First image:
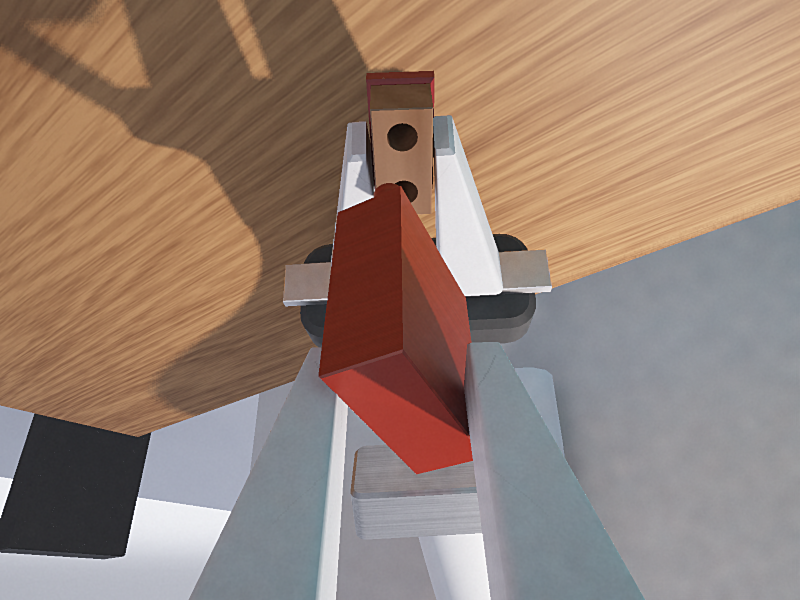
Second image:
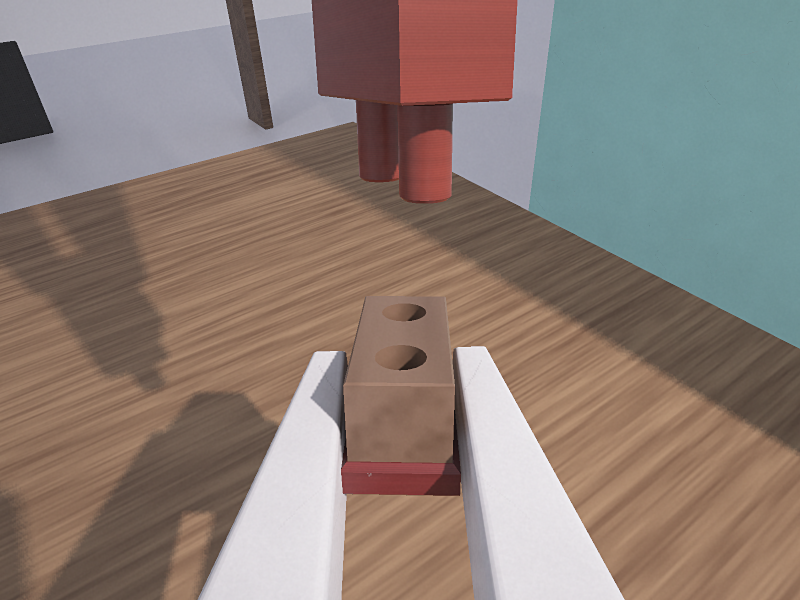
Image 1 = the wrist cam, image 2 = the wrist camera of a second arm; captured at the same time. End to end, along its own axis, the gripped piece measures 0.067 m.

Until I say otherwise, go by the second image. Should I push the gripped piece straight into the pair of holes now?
No. Twist the gripped piece 25° clockwise, as seen from its back end. Then push it straight in.

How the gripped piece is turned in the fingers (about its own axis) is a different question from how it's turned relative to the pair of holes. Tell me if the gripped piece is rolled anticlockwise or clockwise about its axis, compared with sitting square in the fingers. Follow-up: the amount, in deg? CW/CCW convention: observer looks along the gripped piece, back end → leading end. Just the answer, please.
Anticlockwise, 25°
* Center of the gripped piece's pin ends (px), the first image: (405, 221)
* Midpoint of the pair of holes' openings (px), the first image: (403, 166)
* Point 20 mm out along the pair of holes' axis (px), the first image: (404, 202)
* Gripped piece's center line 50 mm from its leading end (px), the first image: (408, 357)
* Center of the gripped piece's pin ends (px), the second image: (401, 187)
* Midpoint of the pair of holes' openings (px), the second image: (402, 332)
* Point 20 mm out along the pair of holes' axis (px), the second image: (401, 238)
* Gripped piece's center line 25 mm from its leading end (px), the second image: (398, 37)
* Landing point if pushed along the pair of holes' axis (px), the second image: (402, 332)
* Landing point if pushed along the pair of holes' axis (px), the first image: (403, 166)
